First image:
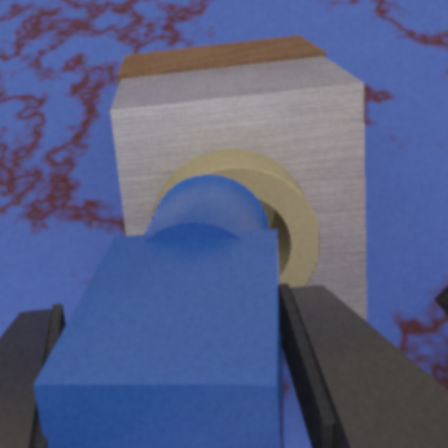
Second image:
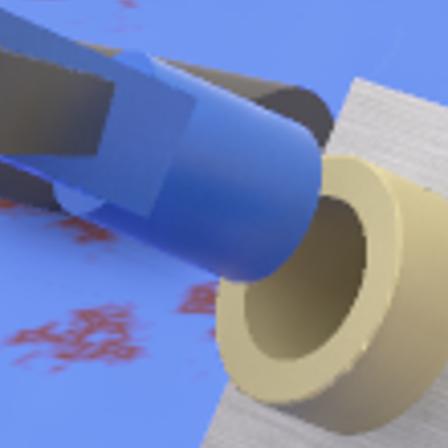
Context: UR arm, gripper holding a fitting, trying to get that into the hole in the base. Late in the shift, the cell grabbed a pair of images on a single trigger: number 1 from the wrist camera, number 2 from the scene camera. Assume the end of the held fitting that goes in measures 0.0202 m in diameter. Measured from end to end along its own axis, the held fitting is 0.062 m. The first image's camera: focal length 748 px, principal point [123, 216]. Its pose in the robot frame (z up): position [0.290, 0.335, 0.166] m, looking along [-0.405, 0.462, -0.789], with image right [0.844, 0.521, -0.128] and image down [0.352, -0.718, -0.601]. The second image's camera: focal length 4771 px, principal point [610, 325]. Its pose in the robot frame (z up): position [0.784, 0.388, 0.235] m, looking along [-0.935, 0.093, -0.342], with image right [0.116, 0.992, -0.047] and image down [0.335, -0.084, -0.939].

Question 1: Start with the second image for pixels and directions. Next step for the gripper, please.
Swing the fitting's tail end 8.0° towards the camera, pivoting on its tip. Move the fitting 6.2 mm down in the image and 4.6 mm towards the camera. Then slide it straight in.
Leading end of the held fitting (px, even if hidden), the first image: [210, 227]
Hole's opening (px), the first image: [234, 247]
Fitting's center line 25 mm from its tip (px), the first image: [195, 289]
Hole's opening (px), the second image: [304, 278]
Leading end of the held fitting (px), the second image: [272, 206]
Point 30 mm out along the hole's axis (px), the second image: [116, 195]
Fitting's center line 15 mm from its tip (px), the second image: [169, 160]
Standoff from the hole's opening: 5.3 mm
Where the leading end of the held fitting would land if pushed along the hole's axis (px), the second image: [303, 220]
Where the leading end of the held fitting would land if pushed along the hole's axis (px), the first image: [208, 217]
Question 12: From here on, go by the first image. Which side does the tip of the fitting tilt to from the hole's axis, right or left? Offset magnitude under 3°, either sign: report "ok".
Right
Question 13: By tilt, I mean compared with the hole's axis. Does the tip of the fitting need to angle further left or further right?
Further left
